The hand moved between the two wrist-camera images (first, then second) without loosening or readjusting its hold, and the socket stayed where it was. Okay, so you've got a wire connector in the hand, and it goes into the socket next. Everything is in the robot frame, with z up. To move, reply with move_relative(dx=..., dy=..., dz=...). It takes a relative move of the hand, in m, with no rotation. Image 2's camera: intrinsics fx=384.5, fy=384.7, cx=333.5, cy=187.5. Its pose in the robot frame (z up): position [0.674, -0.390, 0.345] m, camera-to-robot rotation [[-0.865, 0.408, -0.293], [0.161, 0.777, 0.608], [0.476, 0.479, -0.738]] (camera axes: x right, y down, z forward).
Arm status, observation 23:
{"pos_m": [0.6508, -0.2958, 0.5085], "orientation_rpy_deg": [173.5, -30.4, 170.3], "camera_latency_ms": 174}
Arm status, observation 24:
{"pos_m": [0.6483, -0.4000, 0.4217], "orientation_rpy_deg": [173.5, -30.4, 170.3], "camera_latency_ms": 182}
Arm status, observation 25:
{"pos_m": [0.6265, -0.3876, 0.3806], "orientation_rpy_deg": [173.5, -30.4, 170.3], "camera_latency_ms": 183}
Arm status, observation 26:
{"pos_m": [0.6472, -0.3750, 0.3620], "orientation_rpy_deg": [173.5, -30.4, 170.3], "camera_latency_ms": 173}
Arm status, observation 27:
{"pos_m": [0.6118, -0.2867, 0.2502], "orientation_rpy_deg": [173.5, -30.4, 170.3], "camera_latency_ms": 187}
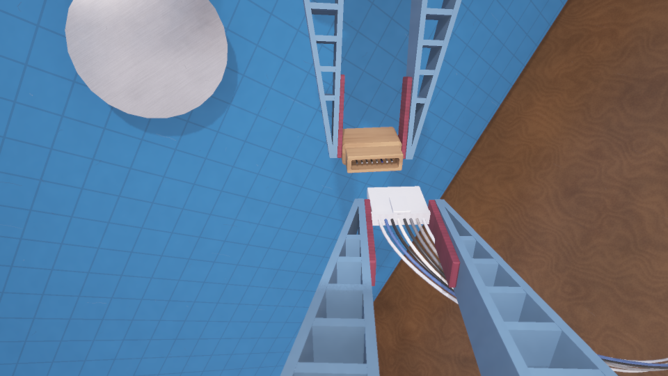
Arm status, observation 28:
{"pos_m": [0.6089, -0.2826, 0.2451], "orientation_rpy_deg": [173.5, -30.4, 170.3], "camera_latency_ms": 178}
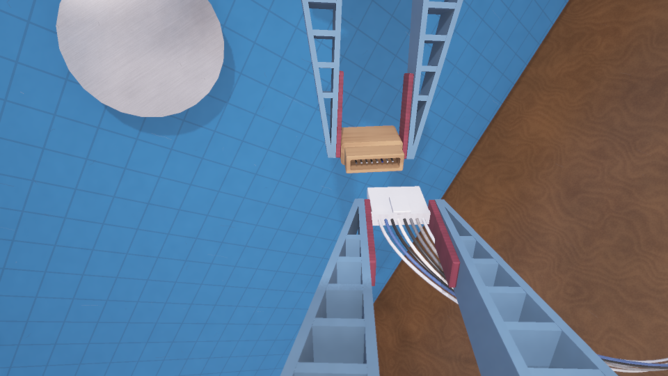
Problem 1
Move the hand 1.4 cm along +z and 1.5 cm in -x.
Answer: move_relative(dx=-0.0150, dy=0.0000, dz=0.0140)
